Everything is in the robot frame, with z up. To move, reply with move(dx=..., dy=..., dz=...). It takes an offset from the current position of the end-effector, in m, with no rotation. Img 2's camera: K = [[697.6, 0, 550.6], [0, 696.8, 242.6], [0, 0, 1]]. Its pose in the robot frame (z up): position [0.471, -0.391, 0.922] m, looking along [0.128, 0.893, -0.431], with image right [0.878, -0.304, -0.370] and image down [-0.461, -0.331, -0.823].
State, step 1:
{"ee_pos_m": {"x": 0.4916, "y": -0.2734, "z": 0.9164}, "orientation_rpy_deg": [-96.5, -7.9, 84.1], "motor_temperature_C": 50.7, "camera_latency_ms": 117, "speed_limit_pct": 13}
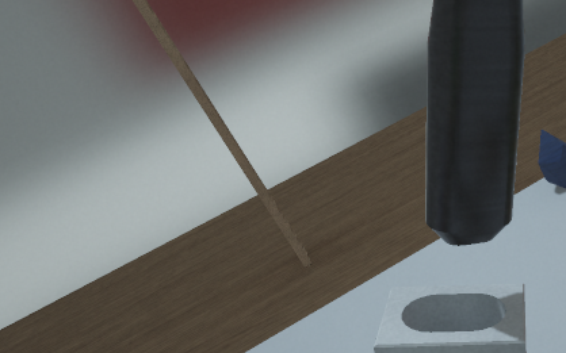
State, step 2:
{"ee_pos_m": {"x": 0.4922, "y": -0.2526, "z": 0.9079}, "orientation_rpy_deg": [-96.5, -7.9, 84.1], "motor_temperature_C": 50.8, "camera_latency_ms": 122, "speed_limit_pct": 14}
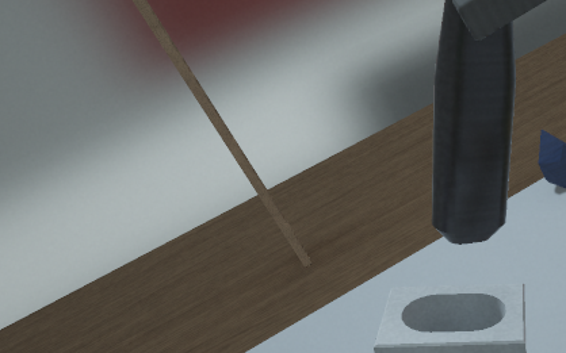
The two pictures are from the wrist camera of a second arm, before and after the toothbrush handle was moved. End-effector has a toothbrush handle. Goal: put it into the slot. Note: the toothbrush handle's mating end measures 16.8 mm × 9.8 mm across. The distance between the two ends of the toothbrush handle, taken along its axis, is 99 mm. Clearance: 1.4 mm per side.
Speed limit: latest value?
14%
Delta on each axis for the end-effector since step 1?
{"x": 0.0006, "y": 0.0208, "z": -0.0085}
